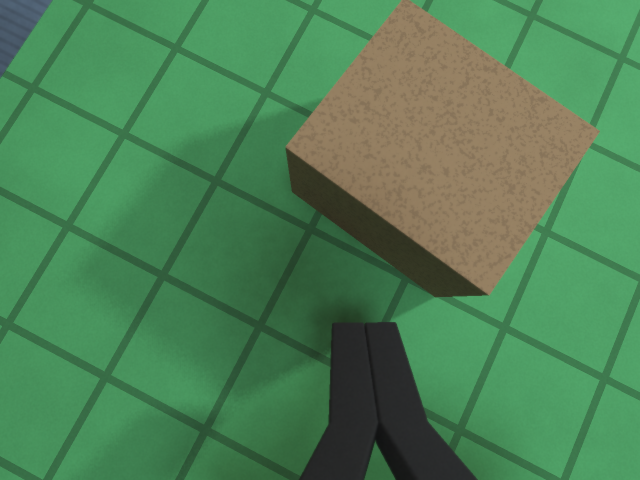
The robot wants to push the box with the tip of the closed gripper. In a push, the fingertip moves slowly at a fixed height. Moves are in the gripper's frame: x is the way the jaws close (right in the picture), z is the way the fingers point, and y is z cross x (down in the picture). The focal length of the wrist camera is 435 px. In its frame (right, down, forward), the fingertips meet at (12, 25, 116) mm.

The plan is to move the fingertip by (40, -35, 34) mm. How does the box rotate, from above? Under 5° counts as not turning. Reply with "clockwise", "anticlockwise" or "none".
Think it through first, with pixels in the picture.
The push goes from (363, 334) to (497, 157).
In the picture, it goes mostly up.
The center of mass is at (421, 166). Projected to the push's height, it's at (433, 152).
The push's line passes right of the center of mass.
Pushing up, right of the center of mass, turns it counterclockwise.
Answer: anticlockwise

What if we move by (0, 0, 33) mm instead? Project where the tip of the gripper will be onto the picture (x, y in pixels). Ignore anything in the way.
(352, 256)
